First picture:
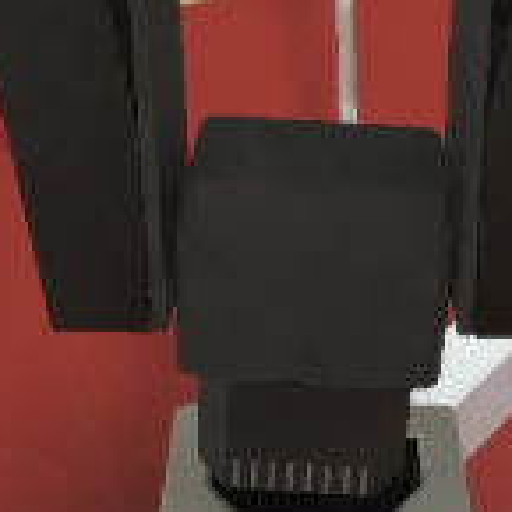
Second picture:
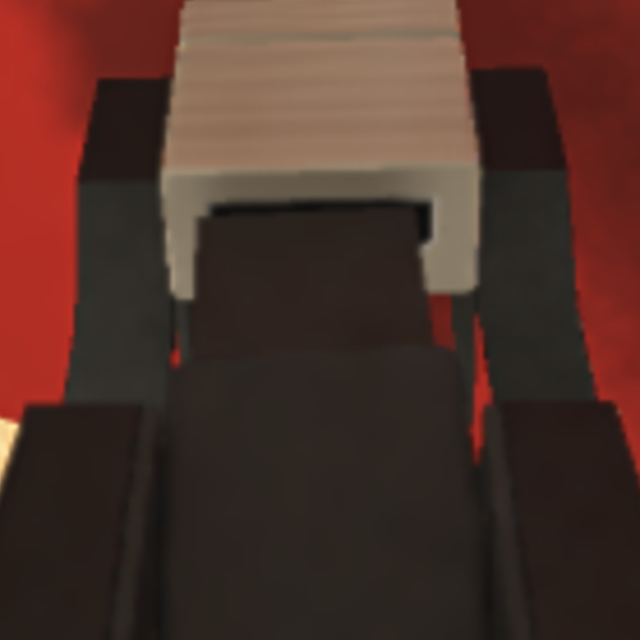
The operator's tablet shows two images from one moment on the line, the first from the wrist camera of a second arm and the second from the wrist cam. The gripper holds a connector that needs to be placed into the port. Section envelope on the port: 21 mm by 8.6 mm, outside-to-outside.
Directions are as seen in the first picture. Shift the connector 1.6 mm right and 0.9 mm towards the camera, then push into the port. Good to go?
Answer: No. Swing the connector's back end 3° left, pivoting on its leading end. Then make that move, and guide it straight in.
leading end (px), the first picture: (300, 458)
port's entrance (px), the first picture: (316, 475)
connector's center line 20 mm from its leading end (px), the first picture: (310, 298)
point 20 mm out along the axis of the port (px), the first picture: (316, 320)
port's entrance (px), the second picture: (322, 235)
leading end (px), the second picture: (305, 240)
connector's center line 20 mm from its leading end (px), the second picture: (317, 455)
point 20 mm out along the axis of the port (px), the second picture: (323, 451)
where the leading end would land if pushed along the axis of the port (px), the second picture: (305, 229)
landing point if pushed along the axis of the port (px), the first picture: (300, 467)
